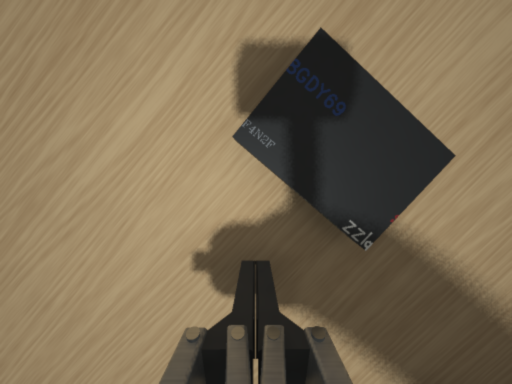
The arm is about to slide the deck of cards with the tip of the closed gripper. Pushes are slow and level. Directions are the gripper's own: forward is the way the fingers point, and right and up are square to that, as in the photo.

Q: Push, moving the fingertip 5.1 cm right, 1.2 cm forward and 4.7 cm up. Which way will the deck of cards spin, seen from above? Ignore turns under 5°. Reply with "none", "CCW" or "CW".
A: CCW
